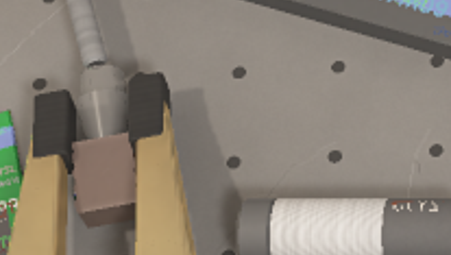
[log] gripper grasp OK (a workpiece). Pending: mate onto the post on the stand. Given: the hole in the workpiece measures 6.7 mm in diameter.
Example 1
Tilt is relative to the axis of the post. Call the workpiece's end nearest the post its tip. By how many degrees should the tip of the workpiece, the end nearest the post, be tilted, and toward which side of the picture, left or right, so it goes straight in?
9° to the left
